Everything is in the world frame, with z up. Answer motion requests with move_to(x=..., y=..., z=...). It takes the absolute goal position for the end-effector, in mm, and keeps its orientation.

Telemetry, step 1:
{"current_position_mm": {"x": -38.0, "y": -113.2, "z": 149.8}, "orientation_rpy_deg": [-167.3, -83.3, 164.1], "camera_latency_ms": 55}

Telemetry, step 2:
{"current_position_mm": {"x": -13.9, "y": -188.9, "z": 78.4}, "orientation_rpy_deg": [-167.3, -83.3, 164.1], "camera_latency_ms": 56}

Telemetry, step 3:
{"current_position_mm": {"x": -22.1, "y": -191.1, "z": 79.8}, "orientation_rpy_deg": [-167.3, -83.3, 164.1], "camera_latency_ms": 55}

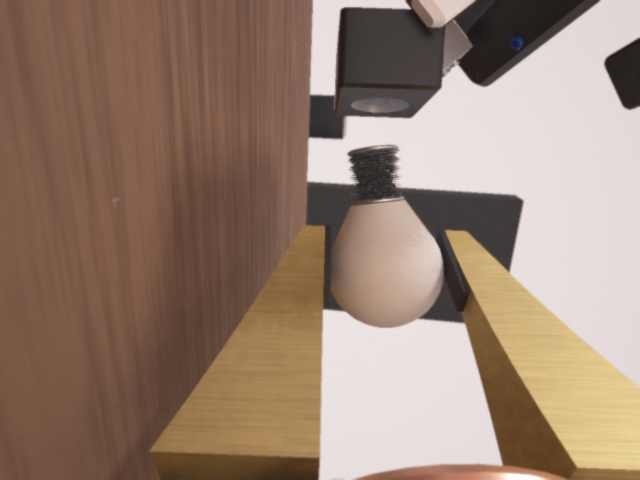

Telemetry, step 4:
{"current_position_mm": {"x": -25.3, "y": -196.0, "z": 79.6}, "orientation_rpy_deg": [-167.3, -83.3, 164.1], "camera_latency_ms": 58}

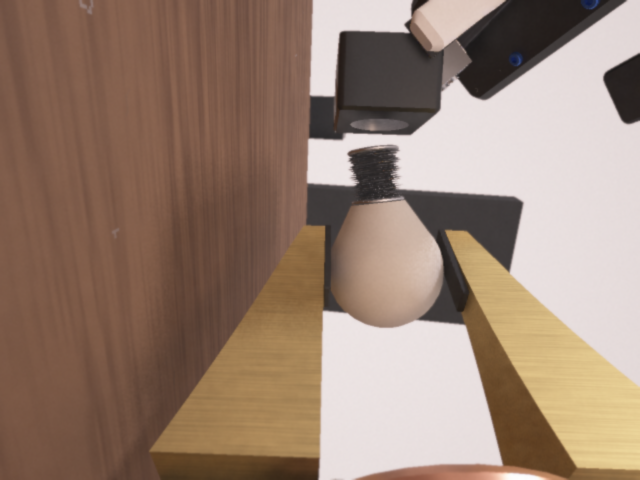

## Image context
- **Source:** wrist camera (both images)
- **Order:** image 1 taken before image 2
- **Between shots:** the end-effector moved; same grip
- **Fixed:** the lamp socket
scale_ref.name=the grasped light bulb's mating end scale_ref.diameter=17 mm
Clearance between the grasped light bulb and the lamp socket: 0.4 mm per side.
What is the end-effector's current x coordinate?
-25.3

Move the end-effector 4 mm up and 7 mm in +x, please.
move_to(x=-18.3, y=-196.0, z=83.6)
